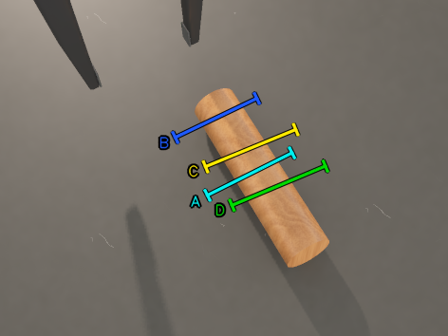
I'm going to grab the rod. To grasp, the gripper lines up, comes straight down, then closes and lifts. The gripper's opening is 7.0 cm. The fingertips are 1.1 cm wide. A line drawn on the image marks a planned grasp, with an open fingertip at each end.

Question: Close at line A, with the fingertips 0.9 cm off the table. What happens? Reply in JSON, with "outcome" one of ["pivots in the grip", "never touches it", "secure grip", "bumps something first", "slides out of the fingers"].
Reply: {"outcome": "secure grip"}
